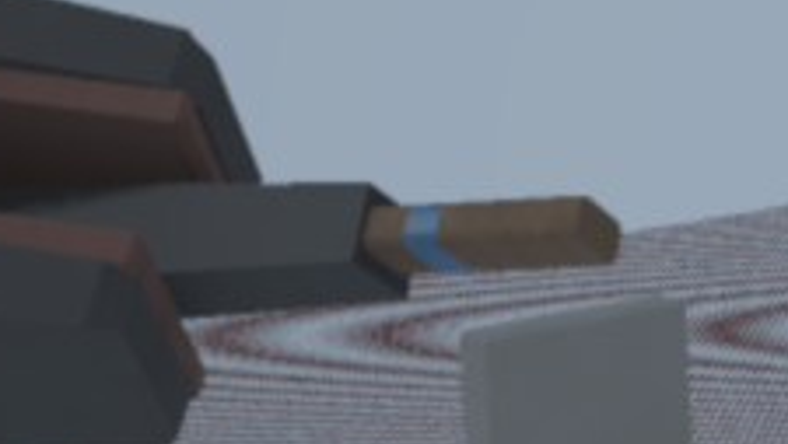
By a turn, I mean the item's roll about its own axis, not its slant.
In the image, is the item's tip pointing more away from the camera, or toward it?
toward

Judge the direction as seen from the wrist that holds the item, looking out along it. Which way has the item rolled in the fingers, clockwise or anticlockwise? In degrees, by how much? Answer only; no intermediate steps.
7.4 degrees clockwise
